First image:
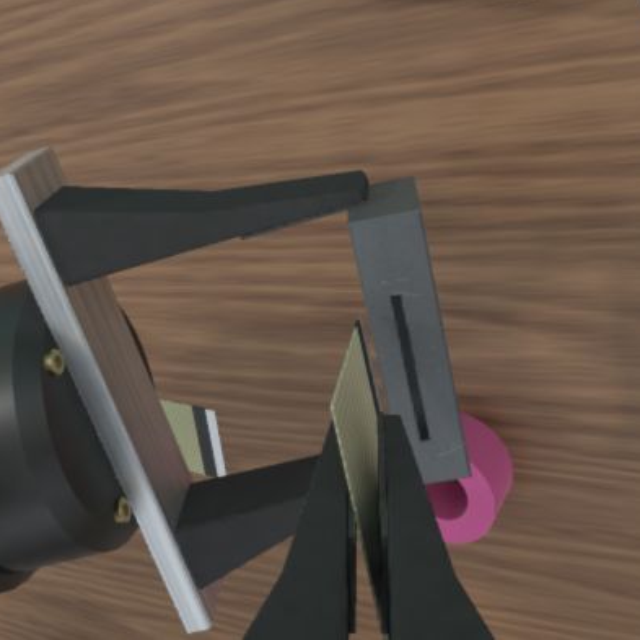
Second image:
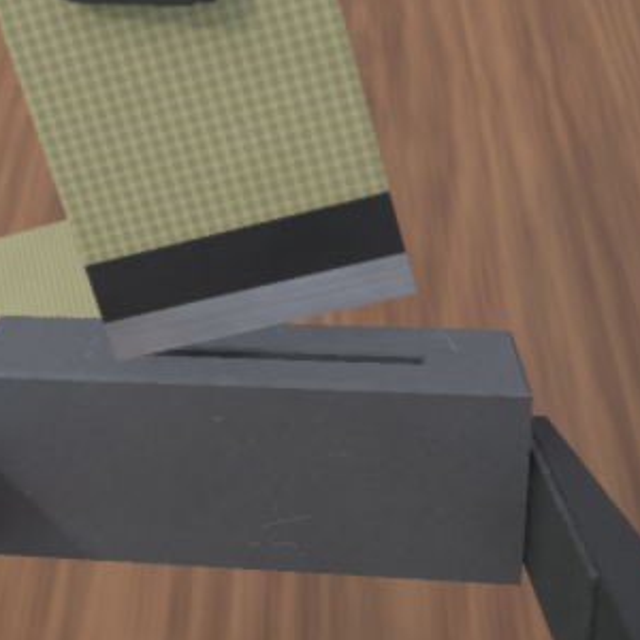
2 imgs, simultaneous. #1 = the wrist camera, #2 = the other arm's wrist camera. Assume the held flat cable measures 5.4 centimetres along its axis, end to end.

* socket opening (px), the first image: [410, 371]
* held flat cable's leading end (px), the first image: [377, 394]
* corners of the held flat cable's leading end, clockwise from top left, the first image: [358, 319], [361, 318], [395, 470], [392, 470]
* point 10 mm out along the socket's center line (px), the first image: [414, 400]
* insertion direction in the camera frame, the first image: [0.05, -0.30, 0.95]
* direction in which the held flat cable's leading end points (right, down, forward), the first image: [0.10, -0.05, 0.99]
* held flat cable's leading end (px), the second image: [263, 326]
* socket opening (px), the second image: [268, 353]
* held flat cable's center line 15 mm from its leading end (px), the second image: [217, 177]
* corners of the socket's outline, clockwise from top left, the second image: [122, 345], [420, 354], [422, 363], [119, 353]
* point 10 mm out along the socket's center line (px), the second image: [267, 260]
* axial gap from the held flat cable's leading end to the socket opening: 6.2 mm
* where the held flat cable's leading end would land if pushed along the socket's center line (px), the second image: [264, 386]
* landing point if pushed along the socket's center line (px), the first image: [376, 376]

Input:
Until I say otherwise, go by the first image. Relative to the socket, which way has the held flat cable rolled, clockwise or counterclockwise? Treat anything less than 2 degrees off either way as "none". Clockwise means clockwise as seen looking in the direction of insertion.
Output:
none

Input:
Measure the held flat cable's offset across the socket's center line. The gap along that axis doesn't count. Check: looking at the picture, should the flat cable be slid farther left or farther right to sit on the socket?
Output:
Farther right

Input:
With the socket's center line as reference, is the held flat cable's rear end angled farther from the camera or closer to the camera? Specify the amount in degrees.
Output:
15.0 degrees closer

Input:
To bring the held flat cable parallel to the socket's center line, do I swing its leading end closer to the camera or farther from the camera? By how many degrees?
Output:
15.0 degrees closer

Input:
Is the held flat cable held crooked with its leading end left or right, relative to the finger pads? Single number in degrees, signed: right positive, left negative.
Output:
3.0

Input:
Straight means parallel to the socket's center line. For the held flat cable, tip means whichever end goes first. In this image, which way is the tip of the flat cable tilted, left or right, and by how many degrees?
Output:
Right, 2.0 degrees

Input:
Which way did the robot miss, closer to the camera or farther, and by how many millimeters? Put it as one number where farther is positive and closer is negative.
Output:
+0.8 mm

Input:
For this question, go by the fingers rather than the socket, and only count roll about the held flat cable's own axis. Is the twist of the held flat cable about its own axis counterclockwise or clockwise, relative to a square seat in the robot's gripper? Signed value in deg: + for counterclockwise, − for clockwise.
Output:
11.9
